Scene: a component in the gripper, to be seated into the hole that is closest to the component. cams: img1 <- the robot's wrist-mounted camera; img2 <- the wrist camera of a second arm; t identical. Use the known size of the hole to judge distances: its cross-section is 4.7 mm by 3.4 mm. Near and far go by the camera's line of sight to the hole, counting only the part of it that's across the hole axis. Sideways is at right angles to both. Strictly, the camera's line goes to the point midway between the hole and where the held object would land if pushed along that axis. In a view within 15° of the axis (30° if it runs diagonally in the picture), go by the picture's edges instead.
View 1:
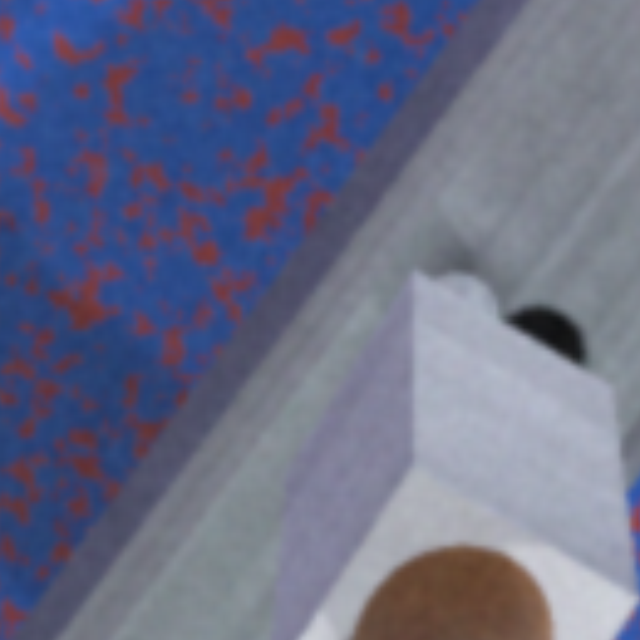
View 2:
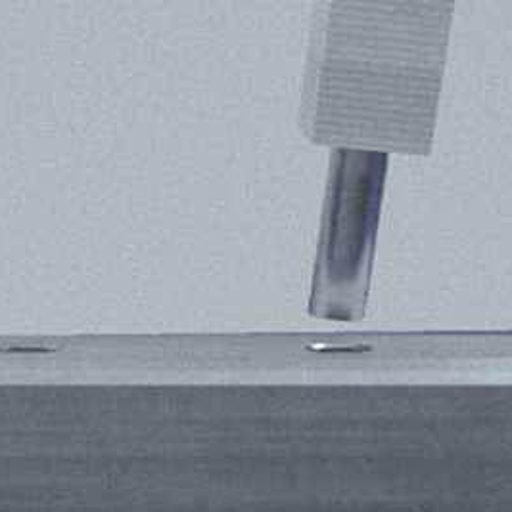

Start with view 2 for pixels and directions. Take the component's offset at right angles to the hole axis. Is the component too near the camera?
No

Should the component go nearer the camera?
Yes

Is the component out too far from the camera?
Yes

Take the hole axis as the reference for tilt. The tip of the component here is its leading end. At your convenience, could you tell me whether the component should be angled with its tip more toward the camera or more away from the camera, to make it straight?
Toward

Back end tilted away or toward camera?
toward

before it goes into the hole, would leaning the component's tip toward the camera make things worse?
no

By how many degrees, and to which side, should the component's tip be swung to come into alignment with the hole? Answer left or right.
6.9 degrees, right
